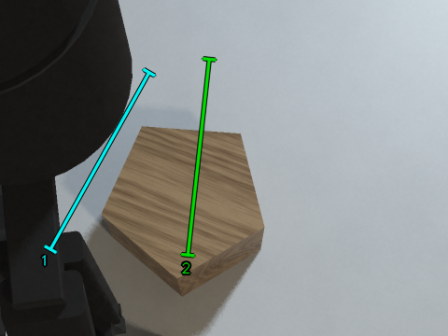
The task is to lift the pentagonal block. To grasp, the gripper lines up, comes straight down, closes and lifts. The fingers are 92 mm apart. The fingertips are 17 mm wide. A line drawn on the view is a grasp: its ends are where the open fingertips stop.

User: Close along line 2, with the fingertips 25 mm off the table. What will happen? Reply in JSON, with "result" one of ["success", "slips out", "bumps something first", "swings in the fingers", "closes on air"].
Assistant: {"result": "bumps something first"}
